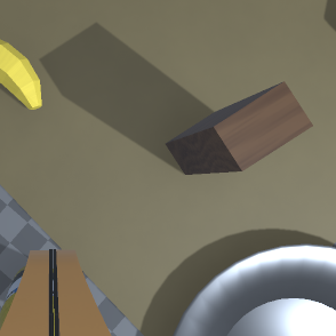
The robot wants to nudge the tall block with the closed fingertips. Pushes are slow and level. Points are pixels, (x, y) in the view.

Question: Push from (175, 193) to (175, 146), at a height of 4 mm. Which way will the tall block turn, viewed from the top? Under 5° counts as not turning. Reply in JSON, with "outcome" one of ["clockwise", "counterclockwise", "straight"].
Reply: {"outcome": "clockwise"}
